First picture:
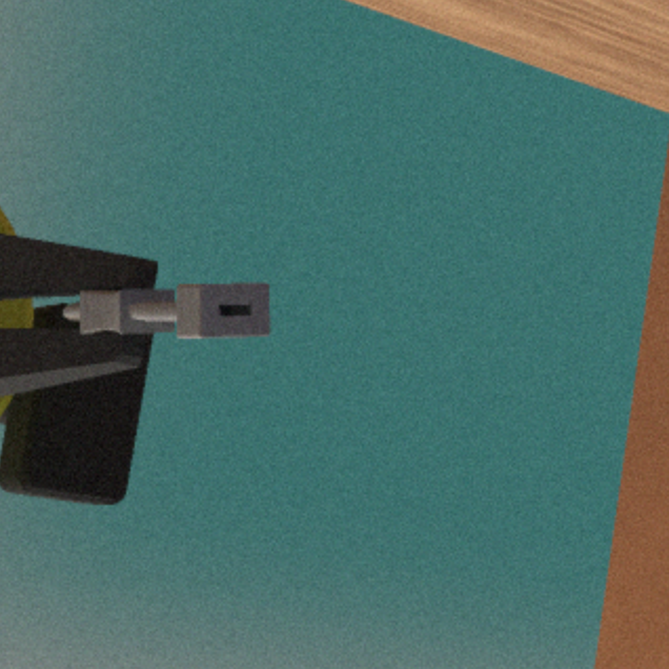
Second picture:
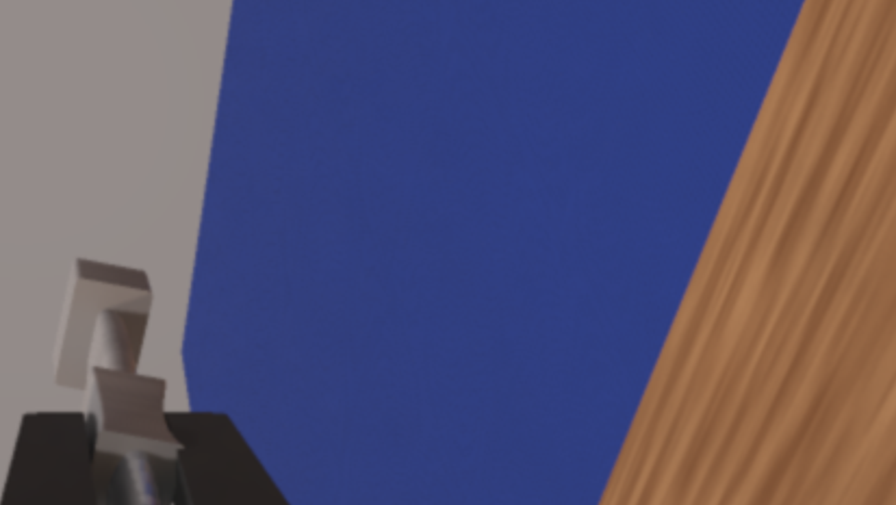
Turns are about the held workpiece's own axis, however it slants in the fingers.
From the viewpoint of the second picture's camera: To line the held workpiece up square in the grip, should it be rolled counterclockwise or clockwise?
Counterclockwise
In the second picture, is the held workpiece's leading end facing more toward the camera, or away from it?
Away
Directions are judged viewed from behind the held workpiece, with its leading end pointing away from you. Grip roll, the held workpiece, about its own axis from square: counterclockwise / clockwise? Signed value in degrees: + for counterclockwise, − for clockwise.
-11
